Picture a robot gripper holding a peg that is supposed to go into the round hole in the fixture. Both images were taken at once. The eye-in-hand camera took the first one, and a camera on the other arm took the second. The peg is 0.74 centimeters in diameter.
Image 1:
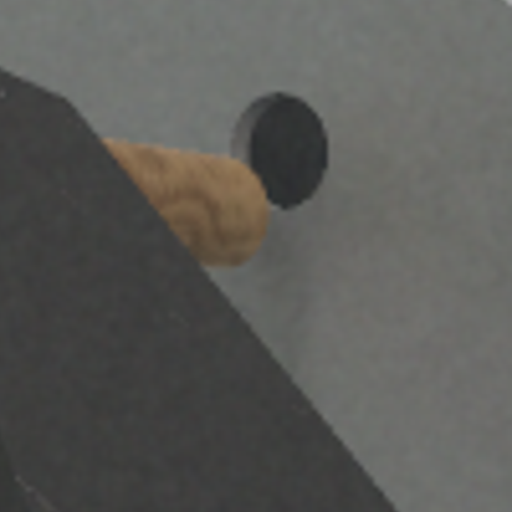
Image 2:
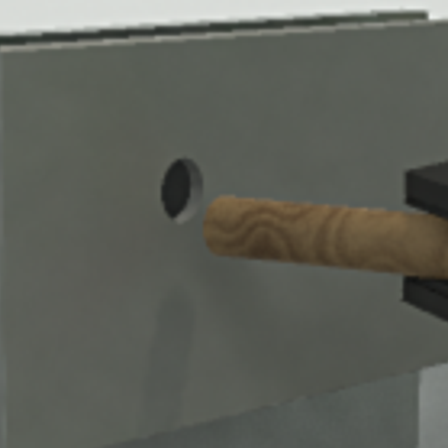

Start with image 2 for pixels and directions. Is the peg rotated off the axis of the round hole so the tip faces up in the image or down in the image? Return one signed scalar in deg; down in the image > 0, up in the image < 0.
2
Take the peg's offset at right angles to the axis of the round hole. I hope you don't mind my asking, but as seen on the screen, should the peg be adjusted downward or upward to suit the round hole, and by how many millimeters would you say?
Upward, 3.8 mm
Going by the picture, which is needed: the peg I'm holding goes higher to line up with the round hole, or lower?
higher
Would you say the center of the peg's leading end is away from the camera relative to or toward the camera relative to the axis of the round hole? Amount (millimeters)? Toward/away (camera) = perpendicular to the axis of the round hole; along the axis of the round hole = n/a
away, 2.7 mm
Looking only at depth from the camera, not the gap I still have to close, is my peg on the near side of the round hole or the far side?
It's on the far side.
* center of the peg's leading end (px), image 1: (220, 212)
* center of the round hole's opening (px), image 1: (278, 151)
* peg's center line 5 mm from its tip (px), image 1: (176, 206)
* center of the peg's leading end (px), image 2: (221, 226)
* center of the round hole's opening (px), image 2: (182, 189)
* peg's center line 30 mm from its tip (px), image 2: (421, 245)
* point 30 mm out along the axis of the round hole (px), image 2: (374, 215)
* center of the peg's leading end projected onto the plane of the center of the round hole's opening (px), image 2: (192, 222)
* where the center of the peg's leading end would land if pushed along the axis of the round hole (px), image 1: (263, 217)
